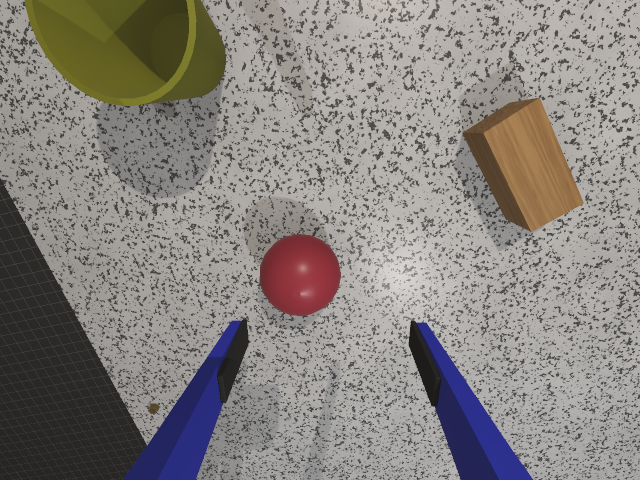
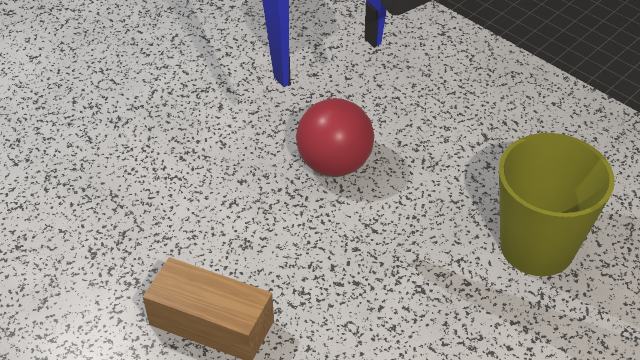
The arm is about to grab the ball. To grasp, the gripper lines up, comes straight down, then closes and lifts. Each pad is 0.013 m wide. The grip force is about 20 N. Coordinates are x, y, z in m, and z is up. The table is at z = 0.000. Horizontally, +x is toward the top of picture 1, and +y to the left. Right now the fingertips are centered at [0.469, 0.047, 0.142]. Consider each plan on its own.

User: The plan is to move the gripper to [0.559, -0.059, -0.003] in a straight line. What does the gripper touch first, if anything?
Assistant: The wooden block

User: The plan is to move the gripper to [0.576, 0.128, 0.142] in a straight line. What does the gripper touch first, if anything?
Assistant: Nothing

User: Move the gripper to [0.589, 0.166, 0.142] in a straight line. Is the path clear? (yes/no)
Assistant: yes

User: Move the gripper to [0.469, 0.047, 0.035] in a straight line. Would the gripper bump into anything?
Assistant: Yes.
